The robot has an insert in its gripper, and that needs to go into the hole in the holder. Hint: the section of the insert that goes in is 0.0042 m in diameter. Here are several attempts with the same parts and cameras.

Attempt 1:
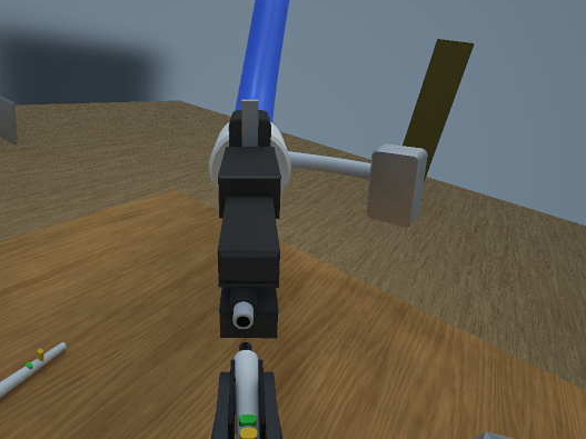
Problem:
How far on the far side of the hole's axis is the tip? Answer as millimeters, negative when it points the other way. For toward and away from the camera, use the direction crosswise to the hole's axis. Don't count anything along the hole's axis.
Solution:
0
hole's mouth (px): (243, 321)

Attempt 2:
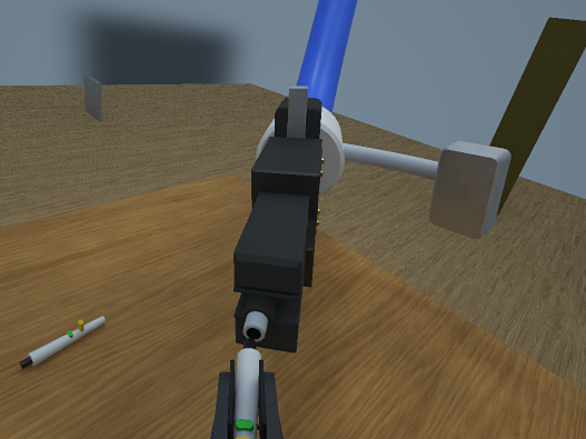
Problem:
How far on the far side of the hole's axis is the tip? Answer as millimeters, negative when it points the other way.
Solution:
2
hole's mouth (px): (253, 333)

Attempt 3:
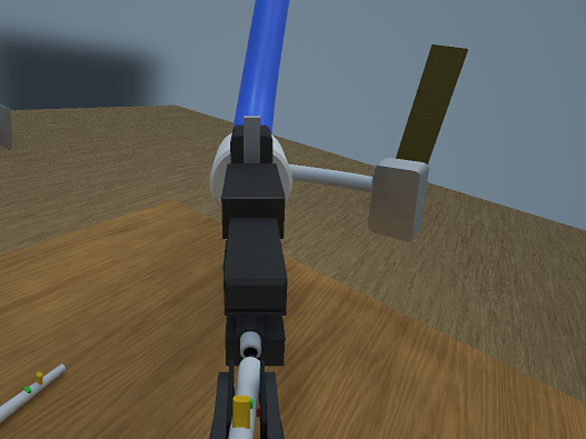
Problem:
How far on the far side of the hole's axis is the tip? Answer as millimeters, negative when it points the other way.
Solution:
-4
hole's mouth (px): (250, 352)

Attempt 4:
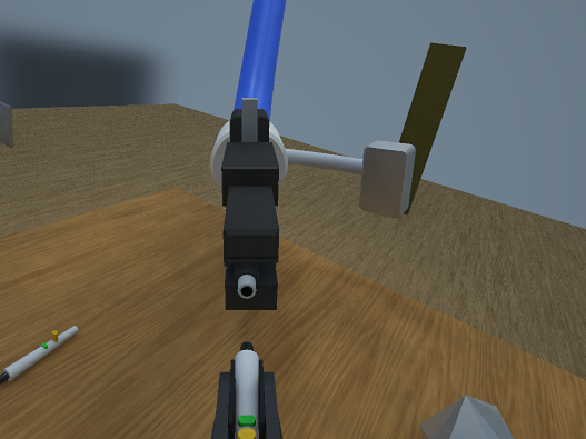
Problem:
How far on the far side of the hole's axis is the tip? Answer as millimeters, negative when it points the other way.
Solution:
0
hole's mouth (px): (246, 291)

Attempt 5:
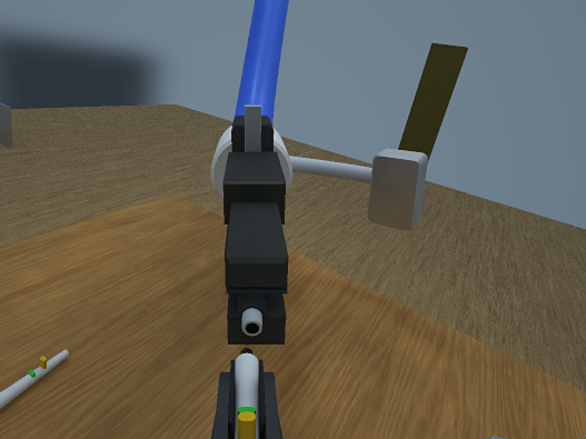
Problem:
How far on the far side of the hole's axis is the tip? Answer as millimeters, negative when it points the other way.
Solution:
0
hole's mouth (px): (252, 328)

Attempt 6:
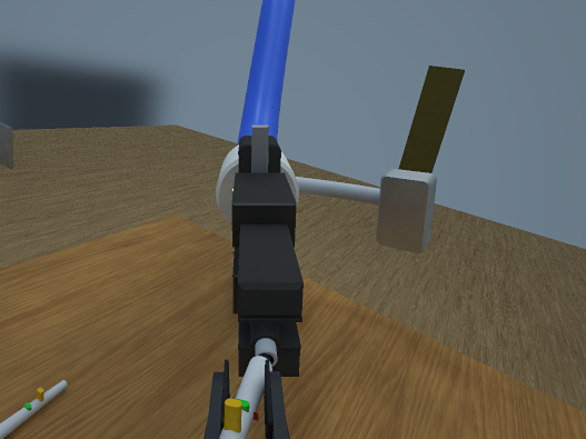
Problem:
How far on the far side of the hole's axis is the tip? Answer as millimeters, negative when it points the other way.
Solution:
-3
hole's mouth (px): (266, 360)
